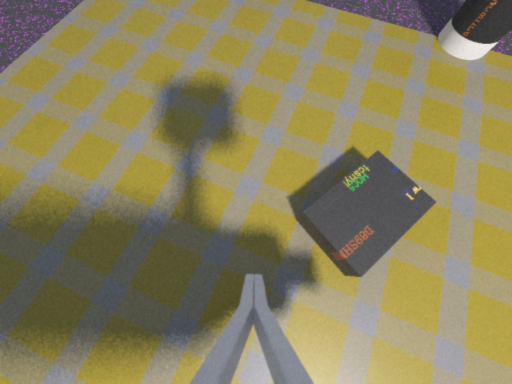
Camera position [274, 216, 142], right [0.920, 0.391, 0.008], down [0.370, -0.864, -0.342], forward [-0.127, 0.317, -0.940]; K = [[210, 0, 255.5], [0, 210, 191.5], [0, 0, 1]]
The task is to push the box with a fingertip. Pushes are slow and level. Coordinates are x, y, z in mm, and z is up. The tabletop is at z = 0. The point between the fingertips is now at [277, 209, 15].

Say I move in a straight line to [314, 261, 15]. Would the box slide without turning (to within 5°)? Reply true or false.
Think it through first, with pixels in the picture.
The push goes from [253, 283] to [343, 223].
In the picture, it goes mostly right.
The center of mass is at [361, 211]. Projected to the push's height, it's at [365, 209].
The push's line passes through the center of mass.
Pushing right, through the center of mass, slides it with almost no turn.
Answer: true
